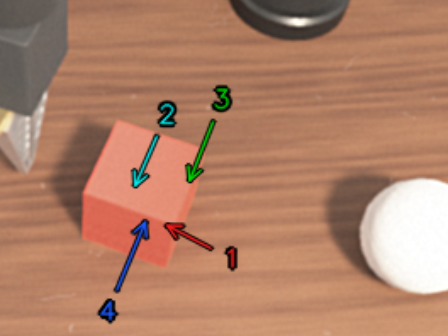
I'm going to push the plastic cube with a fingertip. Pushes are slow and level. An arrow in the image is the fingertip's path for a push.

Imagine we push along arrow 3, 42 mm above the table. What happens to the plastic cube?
It slides, and turns clockwise by about 25° (seen from above).
